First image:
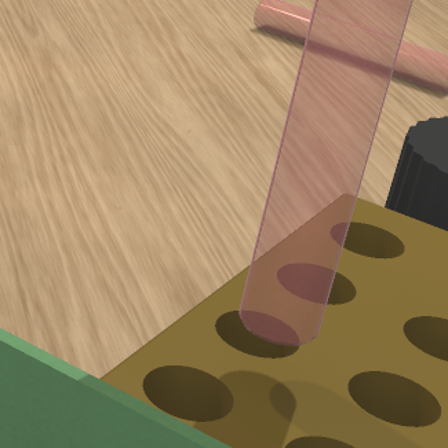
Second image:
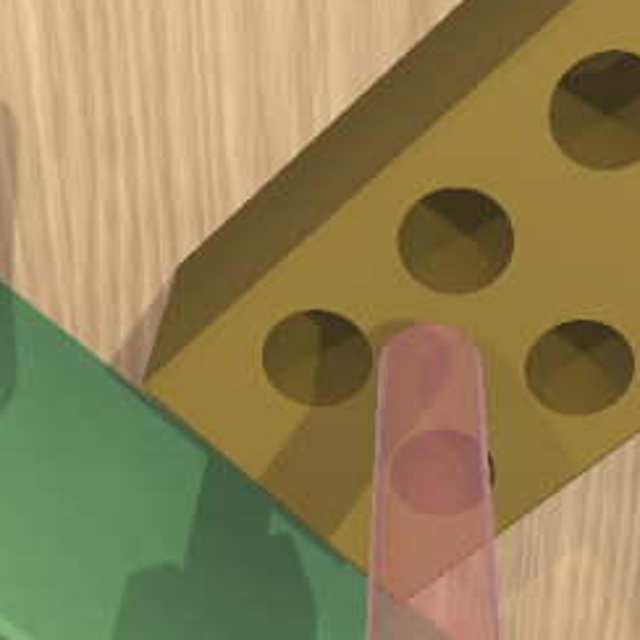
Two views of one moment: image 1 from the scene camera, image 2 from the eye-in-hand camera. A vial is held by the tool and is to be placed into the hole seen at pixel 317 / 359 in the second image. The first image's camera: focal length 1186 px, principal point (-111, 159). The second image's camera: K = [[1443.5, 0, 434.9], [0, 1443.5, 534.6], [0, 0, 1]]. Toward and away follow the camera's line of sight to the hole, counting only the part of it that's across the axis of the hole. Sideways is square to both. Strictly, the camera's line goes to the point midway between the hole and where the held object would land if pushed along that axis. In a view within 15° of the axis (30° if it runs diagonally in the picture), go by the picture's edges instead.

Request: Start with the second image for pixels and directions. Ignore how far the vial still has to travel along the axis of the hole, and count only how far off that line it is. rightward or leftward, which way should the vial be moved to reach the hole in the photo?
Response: leftward
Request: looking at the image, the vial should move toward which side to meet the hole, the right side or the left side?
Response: the left side
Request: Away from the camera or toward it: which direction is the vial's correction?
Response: Away from the camera.
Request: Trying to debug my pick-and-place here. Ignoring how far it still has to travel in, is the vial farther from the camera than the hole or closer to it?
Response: Closer
